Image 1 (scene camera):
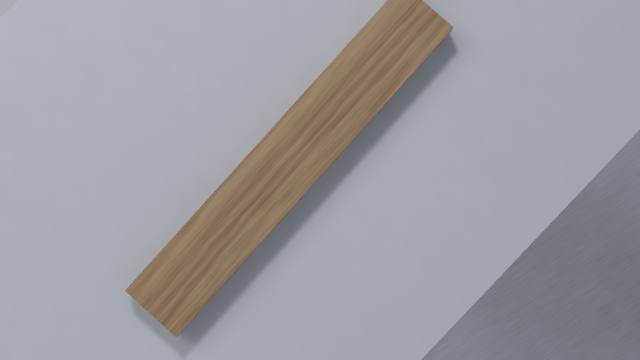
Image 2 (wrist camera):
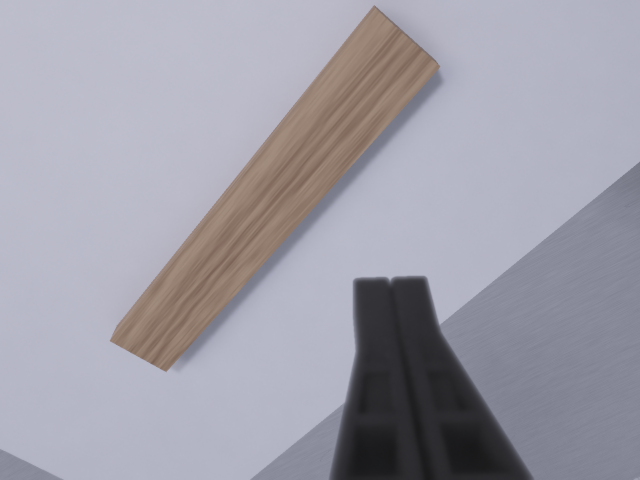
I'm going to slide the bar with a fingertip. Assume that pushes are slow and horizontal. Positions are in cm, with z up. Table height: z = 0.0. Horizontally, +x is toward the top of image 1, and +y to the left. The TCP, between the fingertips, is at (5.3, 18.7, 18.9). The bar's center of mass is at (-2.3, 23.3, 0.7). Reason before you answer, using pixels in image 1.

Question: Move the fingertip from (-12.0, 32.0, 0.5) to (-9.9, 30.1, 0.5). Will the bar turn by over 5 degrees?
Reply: Center of mass: (291, 158)
Path: (129, 339) to (164, 300)
The line of the push goes through the center of mass.
That leaves almost no lever to turn it.
Answer: No.
